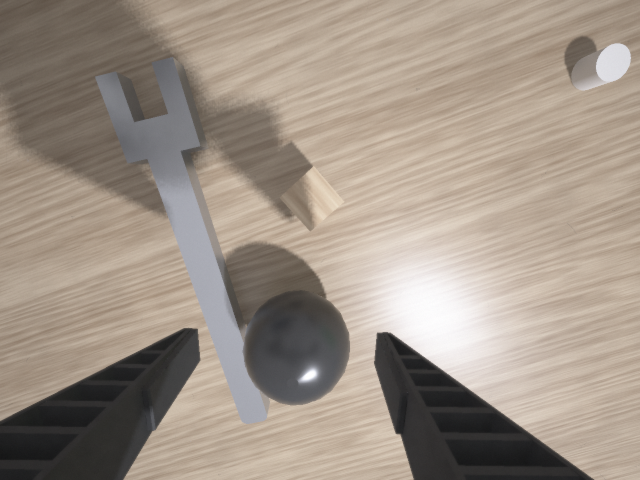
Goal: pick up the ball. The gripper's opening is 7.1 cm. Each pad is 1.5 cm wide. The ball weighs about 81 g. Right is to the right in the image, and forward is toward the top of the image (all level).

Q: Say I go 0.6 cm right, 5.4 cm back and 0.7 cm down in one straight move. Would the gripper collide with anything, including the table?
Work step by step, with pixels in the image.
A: Path of the gripper's tip: (287, 346) to (305, 435)
Height above the table: 7.9 cm to 7.2 cm
Nothing is in the way.
Answer: No
